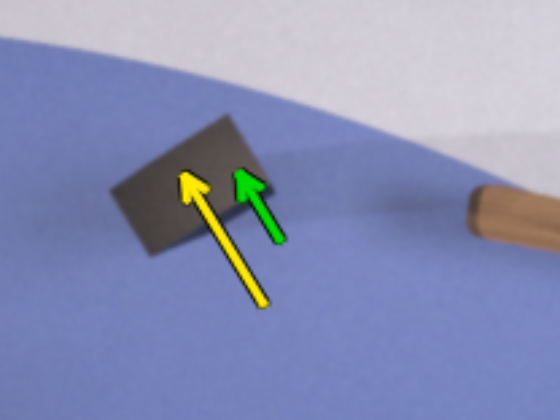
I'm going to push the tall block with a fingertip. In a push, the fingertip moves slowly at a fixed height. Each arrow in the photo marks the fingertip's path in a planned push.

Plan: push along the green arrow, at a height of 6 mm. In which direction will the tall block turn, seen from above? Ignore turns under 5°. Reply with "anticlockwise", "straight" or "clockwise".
anticlockwise
